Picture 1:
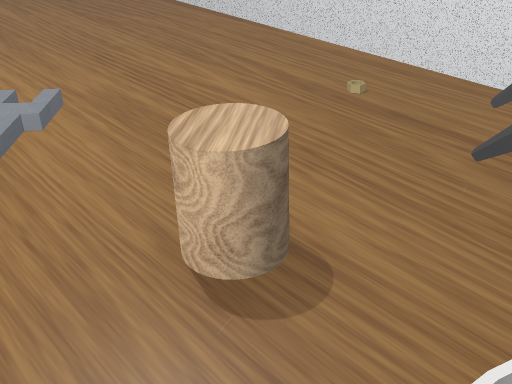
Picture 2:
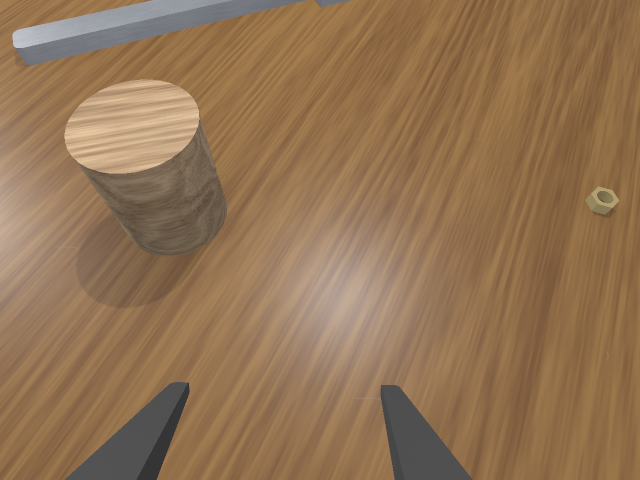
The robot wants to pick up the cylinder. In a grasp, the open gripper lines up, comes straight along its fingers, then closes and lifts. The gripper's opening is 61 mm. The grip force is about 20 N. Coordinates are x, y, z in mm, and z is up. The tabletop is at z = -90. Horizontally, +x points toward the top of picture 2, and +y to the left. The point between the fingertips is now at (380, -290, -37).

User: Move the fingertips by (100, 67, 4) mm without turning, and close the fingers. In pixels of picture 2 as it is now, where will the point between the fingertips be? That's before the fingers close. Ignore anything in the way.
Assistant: (137, 145)

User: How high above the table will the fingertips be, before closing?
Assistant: 58 mm

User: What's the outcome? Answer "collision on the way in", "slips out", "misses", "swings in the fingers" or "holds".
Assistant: holds

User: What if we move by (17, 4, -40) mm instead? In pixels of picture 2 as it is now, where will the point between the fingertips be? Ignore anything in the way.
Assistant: (283, 367)

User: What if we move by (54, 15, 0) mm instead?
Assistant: (252, 242)

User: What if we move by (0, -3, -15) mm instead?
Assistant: (296, 397)

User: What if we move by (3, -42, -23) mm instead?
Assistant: (402, 394)

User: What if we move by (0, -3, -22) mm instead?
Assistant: (296, 401)

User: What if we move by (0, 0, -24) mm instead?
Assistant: (289, 402)

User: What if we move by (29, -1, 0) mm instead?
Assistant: (290, 304)
